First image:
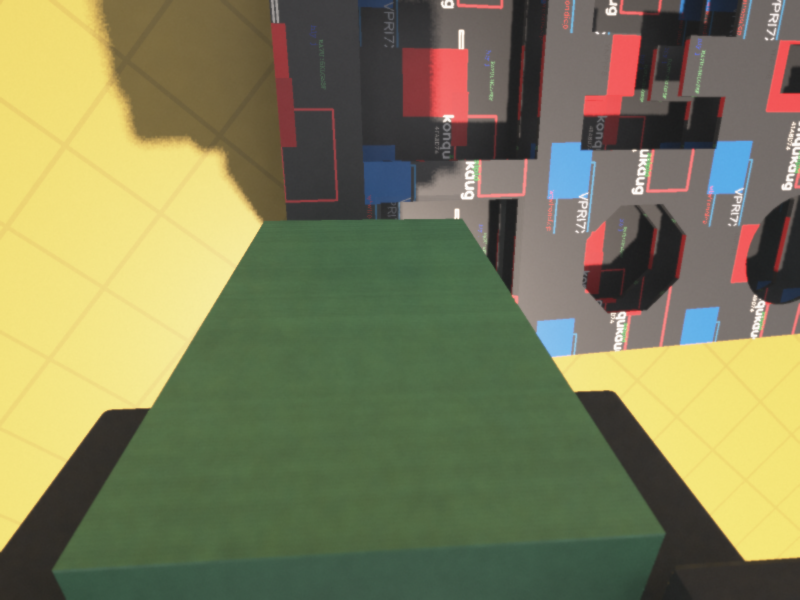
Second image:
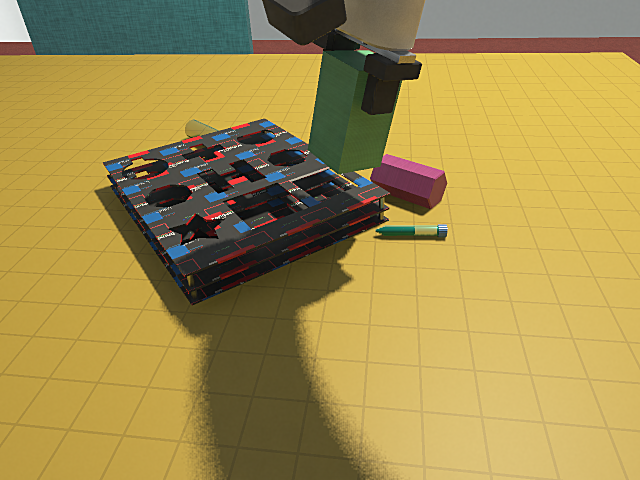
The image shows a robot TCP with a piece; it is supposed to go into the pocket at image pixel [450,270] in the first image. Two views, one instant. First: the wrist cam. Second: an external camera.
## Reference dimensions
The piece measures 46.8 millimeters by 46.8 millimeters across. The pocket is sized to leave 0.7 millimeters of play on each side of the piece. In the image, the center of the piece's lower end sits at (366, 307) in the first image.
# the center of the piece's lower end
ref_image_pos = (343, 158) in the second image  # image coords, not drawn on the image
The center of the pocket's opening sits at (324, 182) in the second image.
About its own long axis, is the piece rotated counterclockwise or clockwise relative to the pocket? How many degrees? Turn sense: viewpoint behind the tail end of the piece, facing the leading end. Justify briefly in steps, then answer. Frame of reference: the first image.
Across its leading end, its midline runs from (274, 309) to (456, 304)
Matched to the pocket, that would run from (274, 309) to (456, 304)
So it's rolled about 0°
Final answer: 0°

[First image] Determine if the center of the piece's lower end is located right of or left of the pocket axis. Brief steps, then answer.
Leading end at (366, 307), pocket at (450, 270)
Gap along the axis ≈ 39.6 mm
Pushed straight in, it lands at (352, 271)
Its miss has a component of 98.0 px left
Scale that way ≈ 2.86 px/mm
Offset = 98.0 / 2.86 = 34.3 mm
Final answer: left

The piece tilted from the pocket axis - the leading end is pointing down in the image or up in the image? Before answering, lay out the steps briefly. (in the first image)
Leading end at (366, 307)
50 mm back along its center line: (370, 446)
If it were straight, that would be at (404, 403)
The difference has a component of 43.3 px down in the image
At about 5.39 px/mm, that's 43.3 / 5.39 = 8.0 mm
Its tail end leans asin(8.0 / 50) = 9° that way, so its leading end points up in the image
Final answer: up

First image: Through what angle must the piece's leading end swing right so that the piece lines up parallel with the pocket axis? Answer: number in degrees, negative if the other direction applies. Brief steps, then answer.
Leading end at (366, 307)
50 mm back along its center line: (370, 446)
If it were straight, that would be at (404, 403)
The difference has a component of 33.6 px left
At about 6.11 px/mm, that's 33.6 / 6.11 = 5.5 mm
Its tail end leans asin(5.5 / 50) = 6° that way, so its leading end points right
Final answer: -6

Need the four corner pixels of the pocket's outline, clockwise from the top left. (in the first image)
(381, 203), (519, 198), (511, 329), (384, 339)

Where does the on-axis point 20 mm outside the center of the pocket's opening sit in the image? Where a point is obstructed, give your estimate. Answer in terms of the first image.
(468, 285)

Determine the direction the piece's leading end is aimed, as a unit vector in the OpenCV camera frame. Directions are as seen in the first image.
[-0.07, -0.45, 0.89]

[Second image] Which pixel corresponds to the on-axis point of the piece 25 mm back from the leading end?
(349, 131)

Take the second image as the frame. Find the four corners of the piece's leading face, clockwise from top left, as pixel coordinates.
(307, 149), (348, 144), (380, 166), (337, 174)

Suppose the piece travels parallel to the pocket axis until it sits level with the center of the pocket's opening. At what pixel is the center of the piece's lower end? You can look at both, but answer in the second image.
(344, 197)

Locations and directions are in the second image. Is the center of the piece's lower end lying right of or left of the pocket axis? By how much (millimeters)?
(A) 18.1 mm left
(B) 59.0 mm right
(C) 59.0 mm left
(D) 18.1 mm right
D

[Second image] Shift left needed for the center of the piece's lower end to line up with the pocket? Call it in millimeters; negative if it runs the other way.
18.1
